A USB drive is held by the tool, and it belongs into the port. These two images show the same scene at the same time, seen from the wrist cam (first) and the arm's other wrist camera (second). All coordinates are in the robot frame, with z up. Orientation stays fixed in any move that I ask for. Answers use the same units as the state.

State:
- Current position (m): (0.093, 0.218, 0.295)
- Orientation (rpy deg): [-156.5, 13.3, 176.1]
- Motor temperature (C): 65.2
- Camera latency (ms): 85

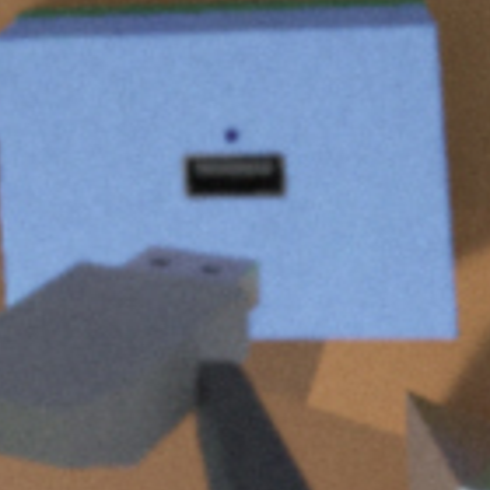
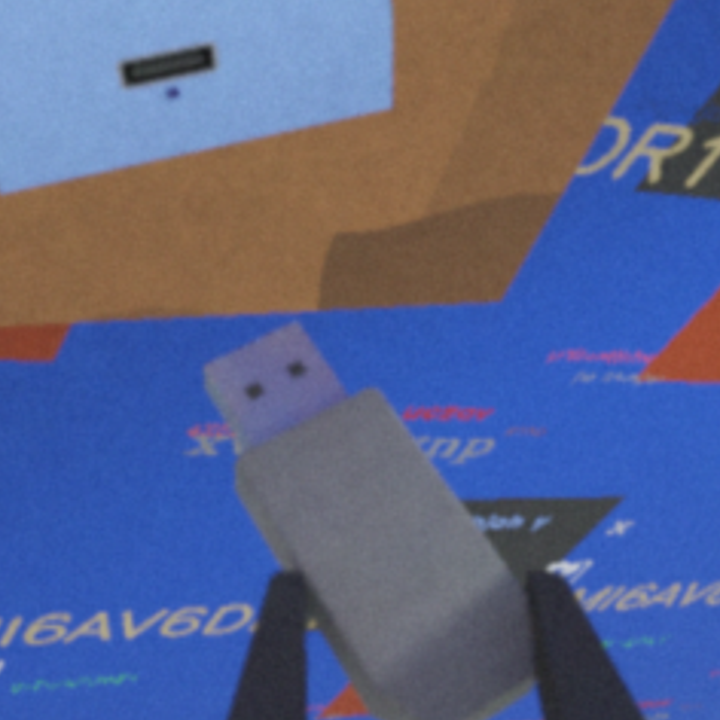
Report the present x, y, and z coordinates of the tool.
(0.093, 0.218, 0.295)
